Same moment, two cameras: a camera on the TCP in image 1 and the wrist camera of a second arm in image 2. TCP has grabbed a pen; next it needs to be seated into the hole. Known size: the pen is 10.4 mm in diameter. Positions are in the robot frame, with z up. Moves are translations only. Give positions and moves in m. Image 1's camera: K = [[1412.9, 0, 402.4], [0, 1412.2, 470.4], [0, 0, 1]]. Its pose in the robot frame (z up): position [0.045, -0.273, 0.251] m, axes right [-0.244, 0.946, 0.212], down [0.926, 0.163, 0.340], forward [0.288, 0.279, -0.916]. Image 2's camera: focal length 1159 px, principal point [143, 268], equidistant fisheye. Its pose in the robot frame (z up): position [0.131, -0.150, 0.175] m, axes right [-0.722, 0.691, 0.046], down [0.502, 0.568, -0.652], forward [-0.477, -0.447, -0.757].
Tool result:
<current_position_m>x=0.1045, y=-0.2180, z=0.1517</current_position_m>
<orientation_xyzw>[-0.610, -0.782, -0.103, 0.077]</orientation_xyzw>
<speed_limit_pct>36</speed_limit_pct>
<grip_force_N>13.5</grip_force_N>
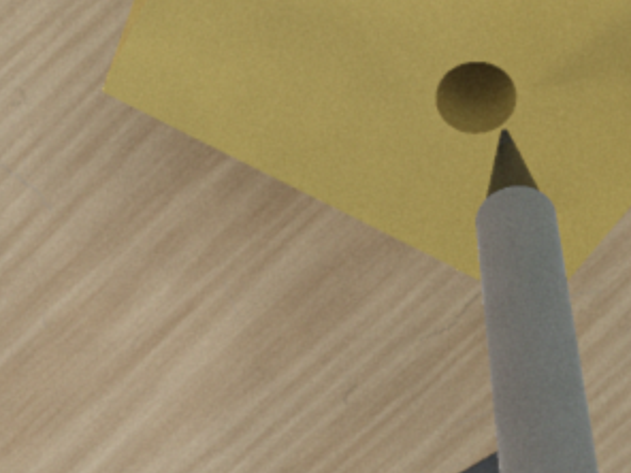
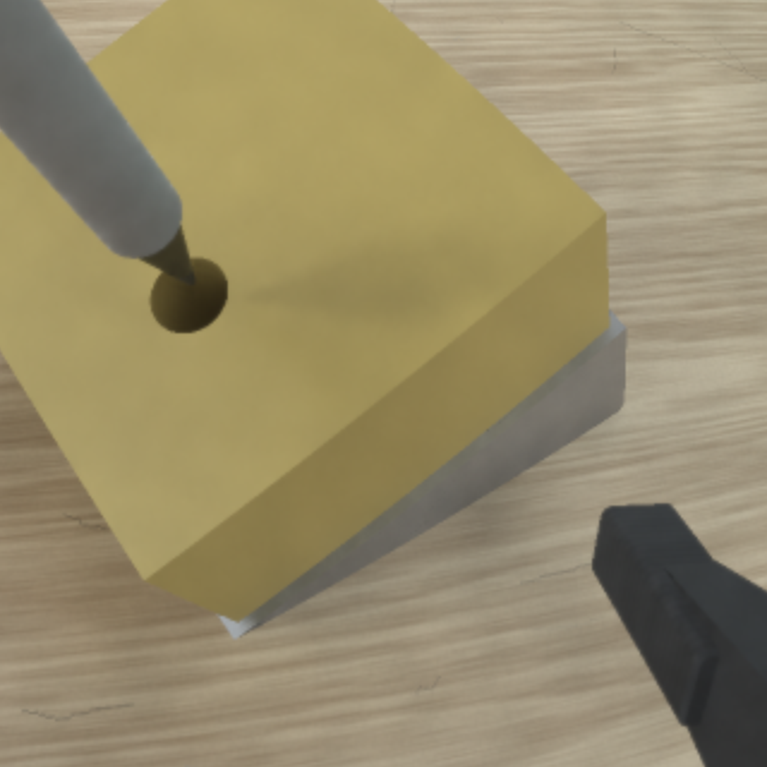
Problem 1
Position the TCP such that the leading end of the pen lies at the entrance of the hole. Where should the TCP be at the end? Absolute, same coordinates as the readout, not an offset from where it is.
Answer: x=0.1013, y=-0.2209, z=0.1438
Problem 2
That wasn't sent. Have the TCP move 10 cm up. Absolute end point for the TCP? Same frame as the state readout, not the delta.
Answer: x=0.1045, y=-0.2180, z=0.2517
